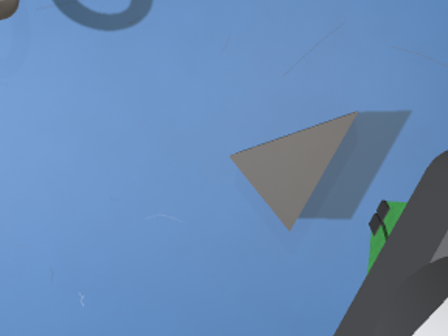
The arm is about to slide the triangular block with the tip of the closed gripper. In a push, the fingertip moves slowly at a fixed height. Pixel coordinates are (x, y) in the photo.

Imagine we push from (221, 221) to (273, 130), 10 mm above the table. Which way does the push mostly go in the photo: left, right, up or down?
up

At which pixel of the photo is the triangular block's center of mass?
(294, 162)

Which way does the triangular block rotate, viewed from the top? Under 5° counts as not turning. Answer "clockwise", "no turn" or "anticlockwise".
clockwise
